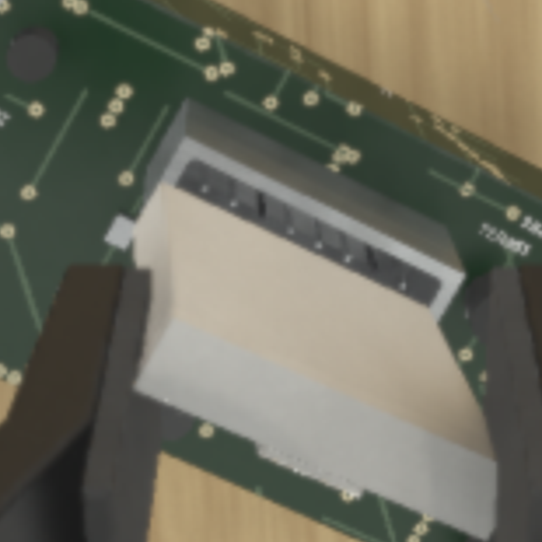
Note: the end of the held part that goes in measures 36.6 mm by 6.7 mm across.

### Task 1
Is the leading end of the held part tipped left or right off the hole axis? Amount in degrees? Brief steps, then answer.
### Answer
Leading end at (285, 271)
20 mm back along its center line: (316, 372)
If it were straight, that would be at (297, 376)
The difference has a component of 19.4 px right
At about 10.13 px/mm, that's 19.4 / 10.13 = 1.9 mm
Its rear end leans asin(1.9 / 20) = 5° that way, so its leading end points left
Answer: 5° left

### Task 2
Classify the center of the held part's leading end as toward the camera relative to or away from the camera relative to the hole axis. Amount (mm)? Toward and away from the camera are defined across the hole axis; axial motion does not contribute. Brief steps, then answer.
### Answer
Leading end at (285, 271), hole at (306, 244)
Gap along the axis ≈ 14.0 mm
Pushed straight in, it lands at (278, 213)
Its miss has a component of 35.4 px toward the camera
Scale that way ≈ 7.42 px/mm
Offset = 35.4 / 7.42 = 4.8 mm
Answer: 4.8 mm toward

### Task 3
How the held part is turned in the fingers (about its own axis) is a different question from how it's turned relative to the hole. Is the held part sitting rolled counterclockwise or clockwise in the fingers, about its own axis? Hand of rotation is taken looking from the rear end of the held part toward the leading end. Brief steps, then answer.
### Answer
Across its leading end, its midline runs from (270, 296) to (299, 245)
Square in the fingers, that would run from (285, 298) to (284, 243)
So it's rolled about 30° clockwise
Answer: Clockwise

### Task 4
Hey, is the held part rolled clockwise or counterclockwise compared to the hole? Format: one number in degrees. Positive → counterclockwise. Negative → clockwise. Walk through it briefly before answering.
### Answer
Across its leading end, its midline runs from (270, 296) to (299, 245)
Matched to the hole, that would run from (271, 296) to (299, 245)
So it's rolled about 1° clockwise
Answer: -1

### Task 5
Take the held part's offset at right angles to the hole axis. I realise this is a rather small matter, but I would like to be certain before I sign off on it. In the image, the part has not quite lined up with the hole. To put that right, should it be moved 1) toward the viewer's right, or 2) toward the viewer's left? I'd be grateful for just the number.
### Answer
1

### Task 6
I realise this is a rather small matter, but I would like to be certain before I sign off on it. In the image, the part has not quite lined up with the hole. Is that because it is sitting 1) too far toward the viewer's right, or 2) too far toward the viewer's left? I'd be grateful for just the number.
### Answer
2
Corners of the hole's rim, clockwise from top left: (191, 156), (445, 281), (417, 329), (162, 206)
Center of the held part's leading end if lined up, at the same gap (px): (315, 304)
